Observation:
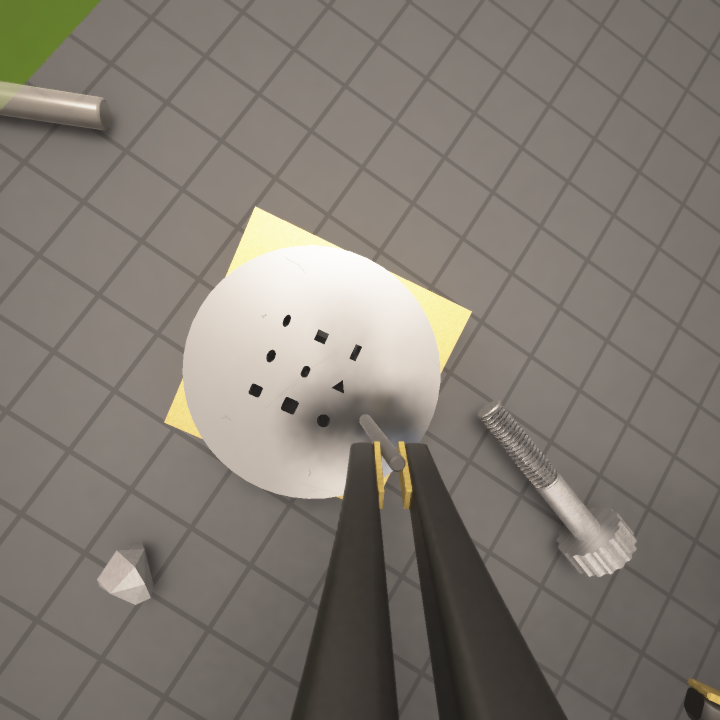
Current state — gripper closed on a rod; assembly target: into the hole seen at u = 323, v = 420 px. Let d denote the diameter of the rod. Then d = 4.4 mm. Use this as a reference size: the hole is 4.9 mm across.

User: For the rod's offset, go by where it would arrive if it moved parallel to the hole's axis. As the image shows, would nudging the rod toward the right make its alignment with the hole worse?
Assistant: Yes
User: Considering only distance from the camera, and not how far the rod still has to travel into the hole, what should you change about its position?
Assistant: Move it farther from the camera
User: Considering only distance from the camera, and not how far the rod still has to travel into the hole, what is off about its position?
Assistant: It is too close to the camera
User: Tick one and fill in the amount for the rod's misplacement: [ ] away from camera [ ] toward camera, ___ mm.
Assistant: Toward camera, 1 mm
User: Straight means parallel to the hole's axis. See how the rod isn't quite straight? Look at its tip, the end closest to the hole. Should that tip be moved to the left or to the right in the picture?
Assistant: Right
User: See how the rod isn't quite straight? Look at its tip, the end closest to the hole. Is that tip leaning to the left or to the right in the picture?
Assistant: Left
